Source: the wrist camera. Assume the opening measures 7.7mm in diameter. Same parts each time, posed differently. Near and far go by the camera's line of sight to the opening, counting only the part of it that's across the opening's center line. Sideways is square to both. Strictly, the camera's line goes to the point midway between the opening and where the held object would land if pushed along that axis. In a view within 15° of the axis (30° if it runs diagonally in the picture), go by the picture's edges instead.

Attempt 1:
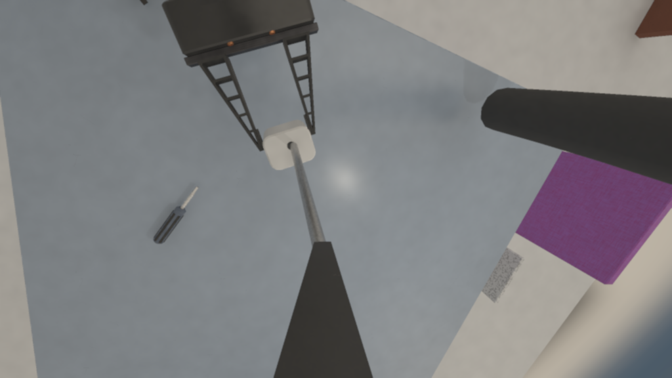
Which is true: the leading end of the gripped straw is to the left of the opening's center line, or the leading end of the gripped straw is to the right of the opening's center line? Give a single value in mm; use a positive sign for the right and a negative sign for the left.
2
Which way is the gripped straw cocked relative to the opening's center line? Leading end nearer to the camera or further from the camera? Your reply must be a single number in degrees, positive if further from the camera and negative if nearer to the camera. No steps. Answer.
-4.8
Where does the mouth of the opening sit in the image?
x=291, y=145
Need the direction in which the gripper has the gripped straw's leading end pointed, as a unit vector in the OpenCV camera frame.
[-0.23, -0.48, 0.85]

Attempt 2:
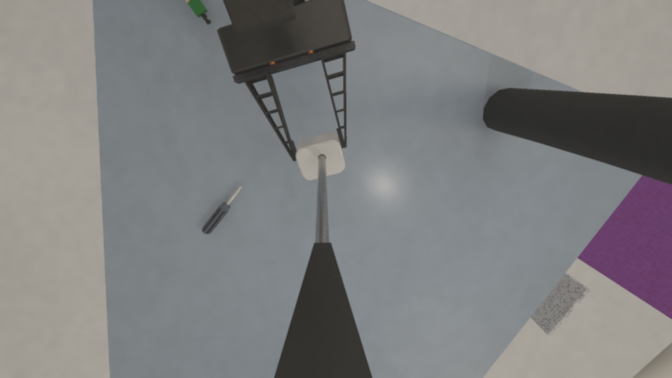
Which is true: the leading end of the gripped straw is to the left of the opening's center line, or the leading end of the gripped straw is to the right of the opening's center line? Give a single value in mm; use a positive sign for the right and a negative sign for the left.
0
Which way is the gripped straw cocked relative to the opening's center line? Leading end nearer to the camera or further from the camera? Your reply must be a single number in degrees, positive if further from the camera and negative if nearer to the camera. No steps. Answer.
0.0
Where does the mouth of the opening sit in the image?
x=322, y=158
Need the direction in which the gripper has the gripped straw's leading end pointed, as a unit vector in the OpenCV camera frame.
[-0.05, -0.41, 0.91]

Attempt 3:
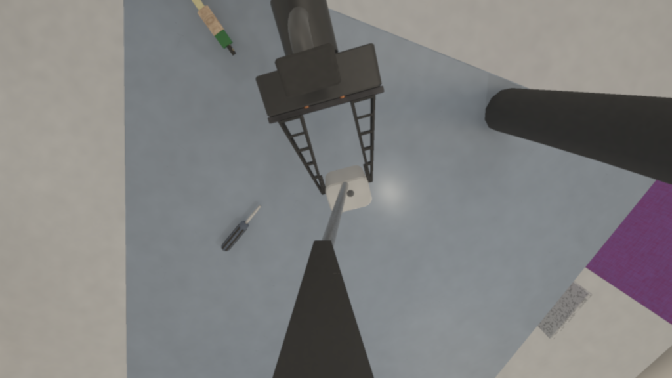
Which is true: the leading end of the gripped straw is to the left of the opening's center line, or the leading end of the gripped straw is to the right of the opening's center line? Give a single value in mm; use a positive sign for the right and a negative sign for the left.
-3
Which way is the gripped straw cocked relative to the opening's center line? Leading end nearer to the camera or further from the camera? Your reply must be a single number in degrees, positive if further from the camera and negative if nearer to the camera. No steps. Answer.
11.7
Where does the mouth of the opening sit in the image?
x=350, y=193
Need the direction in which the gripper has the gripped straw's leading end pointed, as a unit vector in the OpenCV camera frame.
[0.11, -0.25, 0.96]

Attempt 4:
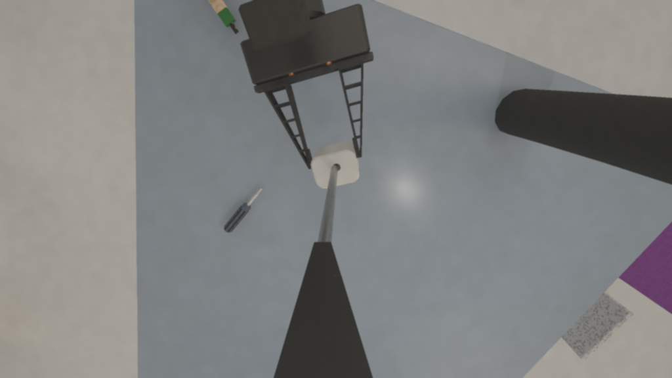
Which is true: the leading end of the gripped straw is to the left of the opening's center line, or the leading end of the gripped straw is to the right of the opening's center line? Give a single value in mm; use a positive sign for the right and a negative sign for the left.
-2
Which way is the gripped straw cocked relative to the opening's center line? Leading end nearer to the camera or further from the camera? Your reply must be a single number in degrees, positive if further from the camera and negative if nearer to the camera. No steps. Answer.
3.7
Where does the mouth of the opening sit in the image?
x=336, y=167
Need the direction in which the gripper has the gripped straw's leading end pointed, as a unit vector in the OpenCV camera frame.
[0.03, -0.35, 0.93]

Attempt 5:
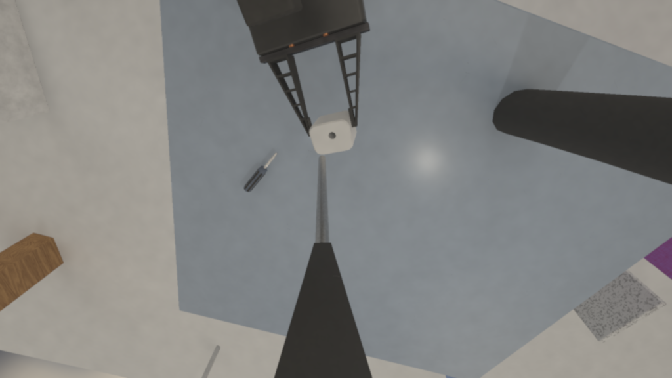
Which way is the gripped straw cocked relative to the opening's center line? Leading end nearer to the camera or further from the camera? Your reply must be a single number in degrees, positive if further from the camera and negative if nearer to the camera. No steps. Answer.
12.0
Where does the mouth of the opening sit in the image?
x=332, y=135
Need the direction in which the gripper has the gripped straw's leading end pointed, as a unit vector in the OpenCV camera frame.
[-0.05, -0.41, 0.91]

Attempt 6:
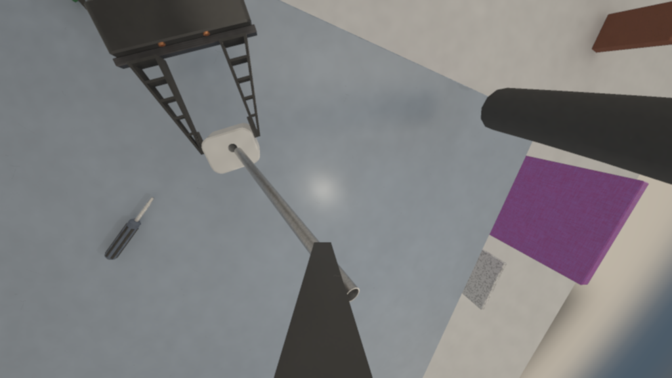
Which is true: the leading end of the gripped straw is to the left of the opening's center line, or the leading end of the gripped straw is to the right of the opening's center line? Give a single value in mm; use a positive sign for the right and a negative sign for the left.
5
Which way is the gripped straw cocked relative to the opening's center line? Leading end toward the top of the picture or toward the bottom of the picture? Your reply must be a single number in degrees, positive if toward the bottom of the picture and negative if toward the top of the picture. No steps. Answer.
-7.8
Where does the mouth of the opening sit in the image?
x=232, y=148
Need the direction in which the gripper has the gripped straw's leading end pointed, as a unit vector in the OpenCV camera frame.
[-0.54, -0.43, 0.72]

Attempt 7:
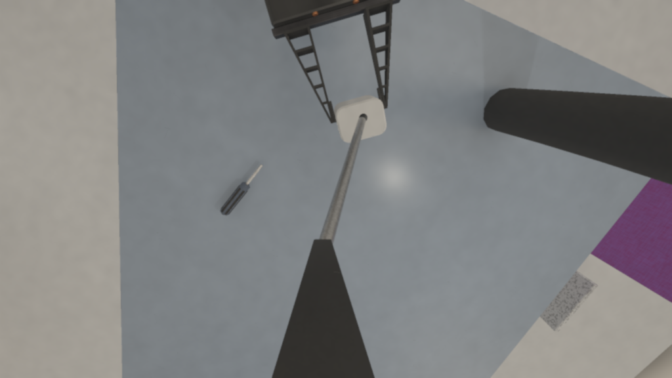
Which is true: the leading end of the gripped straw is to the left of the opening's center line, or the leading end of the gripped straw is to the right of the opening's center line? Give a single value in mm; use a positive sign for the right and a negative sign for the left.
-3
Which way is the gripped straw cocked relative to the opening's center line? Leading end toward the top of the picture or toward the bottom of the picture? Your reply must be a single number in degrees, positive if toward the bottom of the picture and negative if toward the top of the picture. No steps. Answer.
-14.0
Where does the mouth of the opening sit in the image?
x=363, y=117
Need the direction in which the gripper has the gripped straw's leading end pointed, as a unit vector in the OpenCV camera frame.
[0.20, -0.61, 0.77]

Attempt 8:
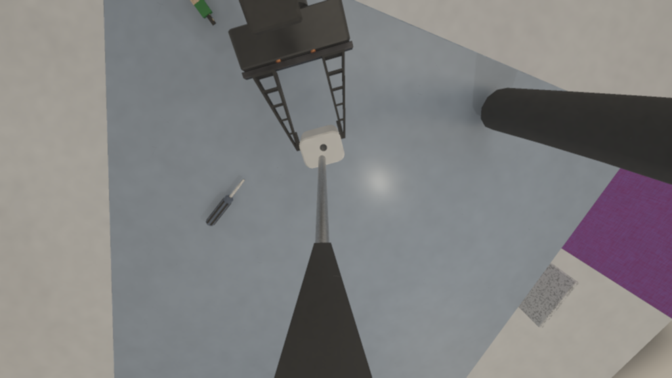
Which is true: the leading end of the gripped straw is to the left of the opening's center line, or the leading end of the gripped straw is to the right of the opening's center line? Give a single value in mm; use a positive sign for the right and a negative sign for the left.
-2
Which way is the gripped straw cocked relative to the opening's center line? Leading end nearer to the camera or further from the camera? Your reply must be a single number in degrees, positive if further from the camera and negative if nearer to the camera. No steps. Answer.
0.0
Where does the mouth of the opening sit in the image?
x=323, y=147
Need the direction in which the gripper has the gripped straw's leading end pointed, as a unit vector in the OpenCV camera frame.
[-0.05, -0.41, 0.91]
